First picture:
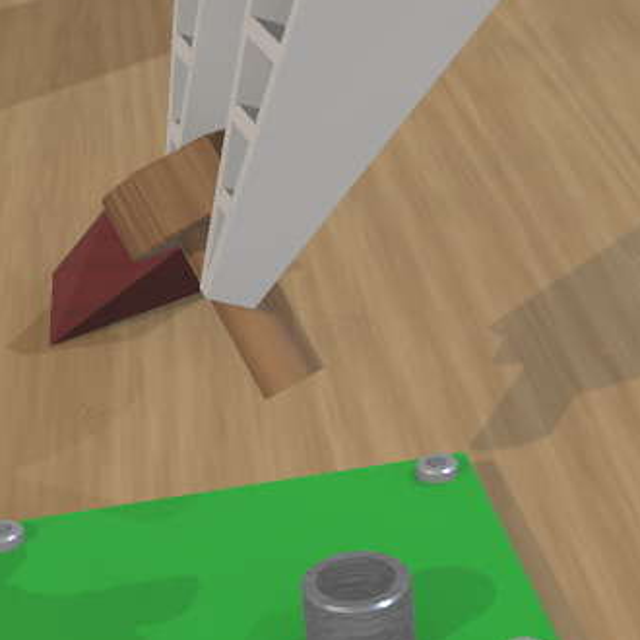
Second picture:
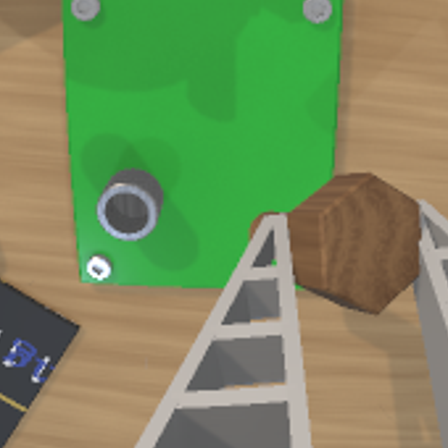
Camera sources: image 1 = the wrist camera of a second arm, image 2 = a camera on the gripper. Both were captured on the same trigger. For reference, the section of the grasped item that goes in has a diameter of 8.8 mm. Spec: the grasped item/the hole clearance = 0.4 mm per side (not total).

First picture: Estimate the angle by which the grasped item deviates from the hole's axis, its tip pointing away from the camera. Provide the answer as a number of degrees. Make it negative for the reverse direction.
-25

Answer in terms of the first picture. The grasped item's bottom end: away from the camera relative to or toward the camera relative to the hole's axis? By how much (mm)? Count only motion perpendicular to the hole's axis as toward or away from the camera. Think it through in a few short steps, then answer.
The first picture: tip at x=294, y=383, hole at x=355, y=578
The second picture: tip at x=269, y=234, hole at x=126, y=213
Let g be the gap along the axis, d the offset away from the first picture's camera, and s the offset to the right in the first picture
s ≈ -5.4 mm
In the first picture it looks 25.7 mm out along the axis: 0.84 g + 0.54 d + 0.01 s = 25.7
In the second picture it looks 25.9 mm across the axis (right is positive): 0.95 d + 0.3 s = 25.9
Solving: g = 12.0 mm, d = 29.0 mm
Answer: 29.0 mm away

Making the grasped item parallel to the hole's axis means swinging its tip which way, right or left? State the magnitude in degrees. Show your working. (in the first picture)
Tip at x=294, y=383
30 mm back along its center line: x=182, y=178
If it were straight, that would be at x=274, y=165
The difference has a component of 96.8 px left
At about 8.01 px/mm, that's 96.8 / 8.01 = 12.1 mm
Its back end leans asin(12.1 / 30) = 24° that way, so its tip points right
Answer: 24° left
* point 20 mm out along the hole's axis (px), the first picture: x=343, y=430
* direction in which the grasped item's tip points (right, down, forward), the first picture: [0.48, 0.88, 0.05]
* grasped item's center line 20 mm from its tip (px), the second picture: x=328, y=240
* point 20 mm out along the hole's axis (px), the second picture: x=107, y=257
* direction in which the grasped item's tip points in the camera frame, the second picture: [-0.43, 0.08, 0.90]
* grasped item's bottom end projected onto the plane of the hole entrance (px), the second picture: x=267, y=209
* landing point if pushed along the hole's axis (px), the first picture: x=302, y=465

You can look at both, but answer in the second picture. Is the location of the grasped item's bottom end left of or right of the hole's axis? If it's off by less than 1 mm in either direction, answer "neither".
right

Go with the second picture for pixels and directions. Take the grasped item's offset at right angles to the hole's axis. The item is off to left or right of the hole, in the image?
Right
